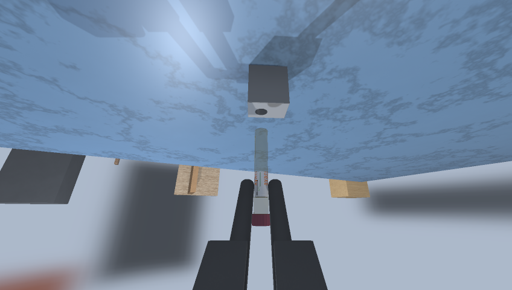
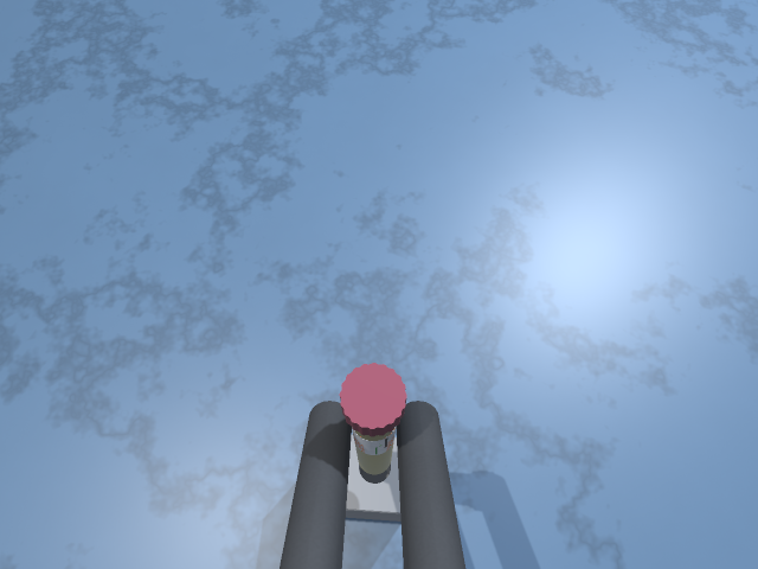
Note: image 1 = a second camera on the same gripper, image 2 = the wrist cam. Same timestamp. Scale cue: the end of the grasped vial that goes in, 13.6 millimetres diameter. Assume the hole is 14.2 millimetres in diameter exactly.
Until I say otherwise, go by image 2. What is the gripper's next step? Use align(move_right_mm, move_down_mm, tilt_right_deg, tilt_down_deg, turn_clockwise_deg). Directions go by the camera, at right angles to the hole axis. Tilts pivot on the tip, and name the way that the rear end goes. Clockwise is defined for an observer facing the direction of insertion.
align(0.0, 0.3, 0, 0, 0)

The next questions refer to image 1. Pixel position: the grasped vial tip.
(261, 130)

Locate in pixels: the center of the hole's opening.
(261, 111)

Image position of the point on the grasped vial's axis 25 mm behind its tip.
(261, 152)

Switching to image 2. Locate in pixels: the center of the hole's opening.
(374, 466)

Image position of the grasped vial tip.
(374, 457)

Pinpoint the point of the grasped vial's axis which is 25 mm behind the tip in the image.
(374, 445)

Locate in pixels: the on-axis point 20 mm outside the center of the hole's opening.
(374, 459)

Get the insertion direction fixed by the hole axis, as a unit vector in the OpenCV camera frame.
[0.00, 0.45, 0.90]

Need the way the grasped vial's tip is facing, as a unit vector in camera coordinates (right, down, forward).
[0.00, 0.45, 0.90]

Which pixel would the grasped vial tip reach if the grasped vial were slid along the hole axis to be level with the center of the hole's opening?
(374, 466)

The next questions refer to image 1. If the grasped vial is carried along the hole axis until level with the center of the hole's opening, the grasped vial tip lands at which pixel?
(261, 112)
